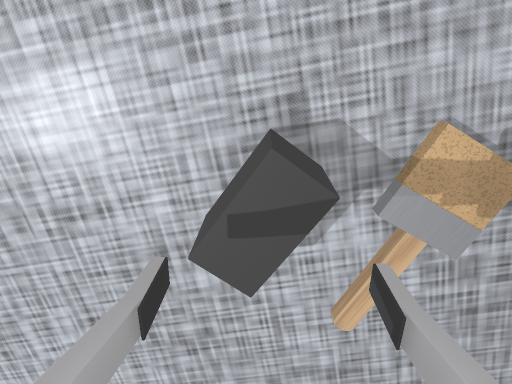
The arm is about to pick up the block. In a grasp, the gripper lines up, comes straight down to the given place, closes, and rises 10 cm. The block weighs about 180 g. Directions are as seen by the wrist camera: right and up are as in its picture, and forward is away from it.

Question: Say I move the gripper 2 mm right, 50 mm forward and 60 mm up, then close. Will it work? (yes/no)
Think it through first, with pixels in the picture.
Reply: Open fingertips: [195, 148] and [344, 152]
Their height above the table: 28 mm
Way in: clear.
The fingers overlap it by 30 mm from their tips.
They meet a corner or a slope.
That's too steep for friction to hold.
Answer: no

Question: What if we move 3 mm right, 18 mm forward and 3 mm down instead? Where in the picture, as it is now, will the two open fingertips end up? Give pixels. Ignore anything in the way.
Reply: [185, 267] and [364, 272]

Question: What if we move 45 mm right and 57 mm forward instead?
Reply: [268, 247] and [412, 252]

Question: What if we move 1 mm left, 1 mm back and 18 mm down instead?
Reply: [167, 313] and [369, 320]

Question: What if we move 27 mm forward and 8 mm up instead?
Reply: [182, 242] and [352, 247]
